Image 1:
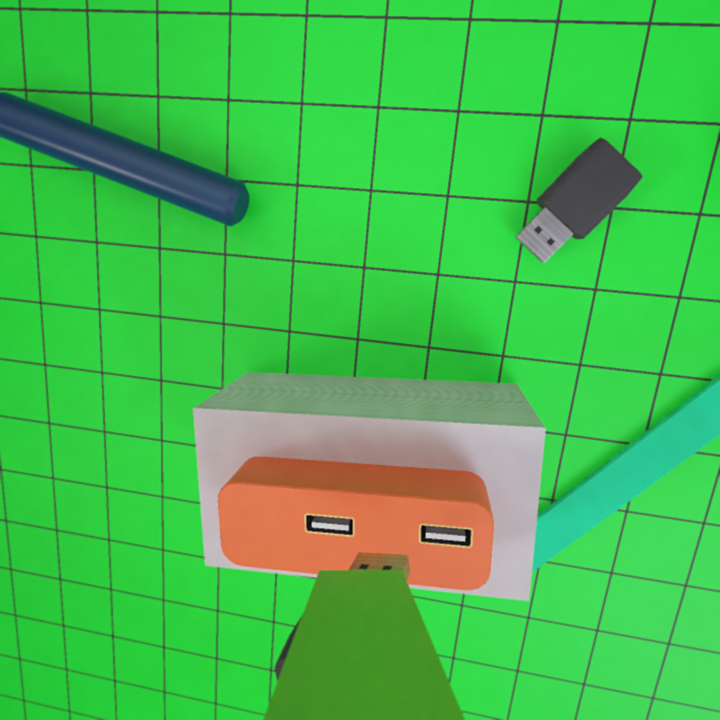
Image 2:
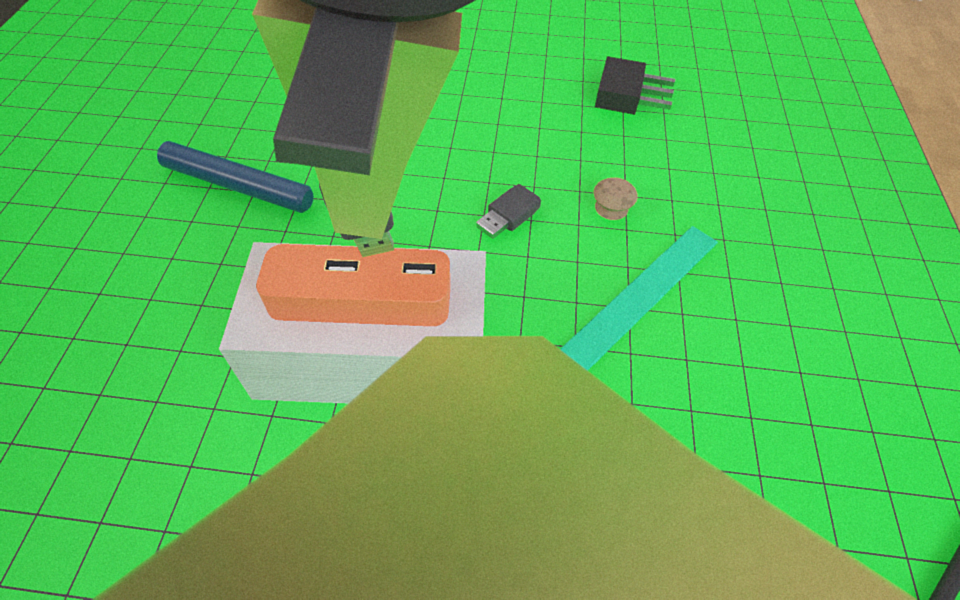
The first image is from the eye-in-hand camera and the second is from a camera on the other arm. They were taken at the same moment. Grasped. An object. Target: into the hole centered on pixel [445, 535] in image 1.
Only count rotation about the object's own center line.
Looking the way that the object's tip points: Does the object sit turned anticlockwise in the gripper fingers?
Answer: yes
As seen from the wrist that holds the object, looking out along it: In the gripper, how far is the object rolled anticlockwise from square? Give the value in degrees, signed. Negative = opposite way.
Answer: 10.6
